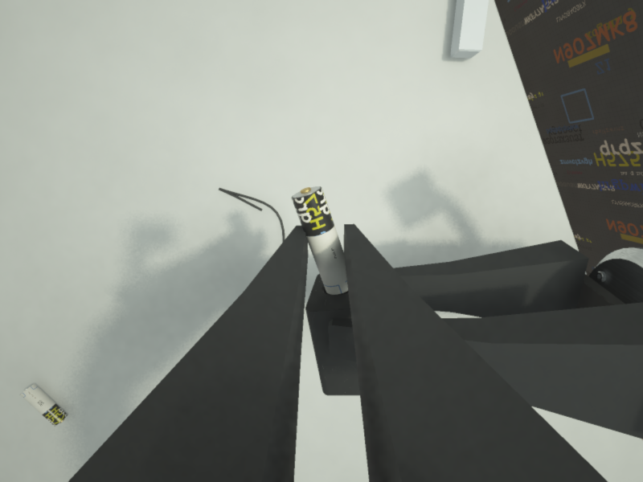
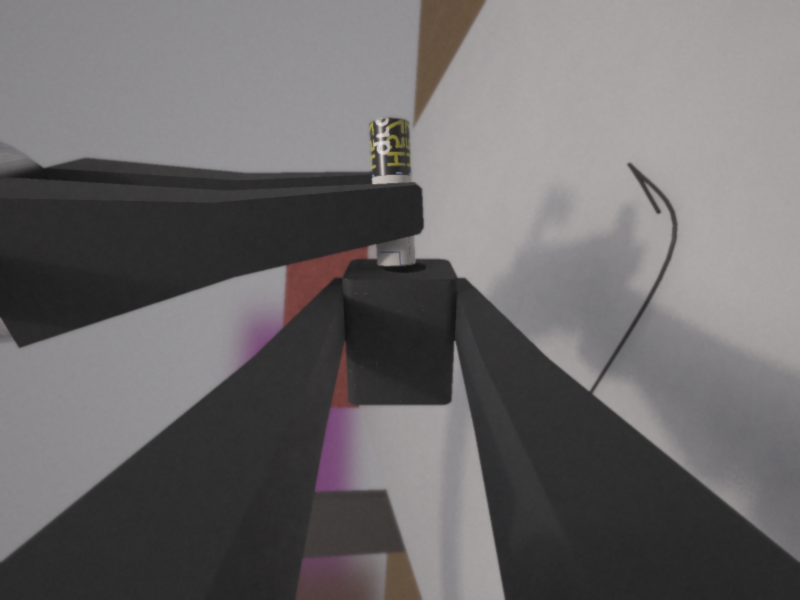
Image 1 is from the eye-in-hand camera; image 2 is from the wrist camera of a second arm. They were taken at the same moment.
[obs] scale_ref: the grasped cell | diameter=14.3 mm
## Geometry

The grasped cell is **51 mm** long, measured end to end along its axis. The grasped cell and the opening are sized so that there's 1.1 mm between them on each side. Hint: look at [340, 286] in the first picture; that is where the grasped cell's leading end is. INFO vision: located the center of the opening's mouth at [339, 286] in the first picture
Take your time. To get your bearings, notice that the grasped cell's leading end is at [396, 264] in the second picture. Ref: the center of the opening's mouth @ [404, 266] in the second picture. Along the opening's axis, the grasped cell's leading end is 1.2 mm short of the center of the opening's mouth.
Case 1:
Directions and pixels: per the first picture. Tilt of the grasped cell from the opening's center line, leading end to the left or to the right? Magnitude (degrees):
9° right
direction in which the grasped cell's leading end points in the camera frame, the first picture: [0.32, 0.88, 0.34]
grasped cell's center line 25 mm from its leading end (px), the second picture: [392, 195]
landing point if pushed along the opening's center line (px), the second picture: [396, 267]

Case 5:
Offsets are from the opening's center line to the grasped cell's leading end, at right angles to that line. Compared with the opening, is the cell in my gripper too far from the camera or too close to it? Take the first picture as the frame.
It's too close to the camera.

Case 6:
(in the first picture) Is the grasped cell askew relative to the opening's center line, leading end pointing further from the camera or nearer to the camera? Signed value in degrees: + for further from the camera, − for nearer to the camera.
1
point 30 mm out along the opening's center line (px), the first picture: [329, 230]

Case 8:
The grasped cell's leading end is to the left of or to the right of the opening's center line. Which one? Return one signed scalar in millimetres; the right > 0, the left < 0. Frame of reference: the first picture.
0
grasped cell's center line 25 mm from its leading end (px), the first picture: [324, 241]
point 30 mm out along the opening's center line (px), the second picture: [404, 184]
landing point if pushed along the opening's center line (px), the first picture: [340, 288]
